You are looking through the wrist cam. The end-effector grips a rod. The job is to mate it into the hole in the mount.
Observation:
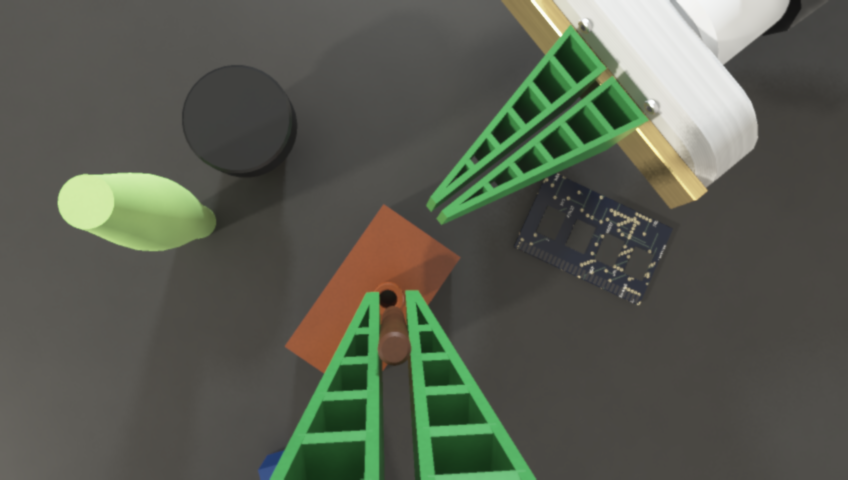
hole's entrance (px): (387, 299)
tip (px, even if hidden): (393, 316)
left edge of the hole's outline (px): (378, 299)
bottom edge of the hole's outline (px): (387, 309)
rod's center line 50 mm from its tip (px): (394, 339)
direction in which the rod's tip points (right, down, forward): [-0.05, 0.03, 1.00]
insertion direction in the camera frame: [-0.05, 0.02, 1.00]

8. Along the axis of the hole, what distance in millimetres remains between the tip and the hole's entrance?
Unclear when looking along the axis: roughly 37 to 60 mm. A side view would settle it.
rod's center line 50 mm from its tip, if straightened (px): (394, 341)
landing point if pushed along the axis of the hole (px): (392, 305)

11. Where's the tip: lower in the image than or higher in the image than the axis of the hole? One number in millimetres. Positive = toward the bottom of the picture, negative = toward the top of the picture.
2

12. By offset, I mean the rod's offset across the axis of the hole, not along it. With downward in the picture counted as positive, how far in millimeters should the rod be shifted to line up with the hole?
-2 mm
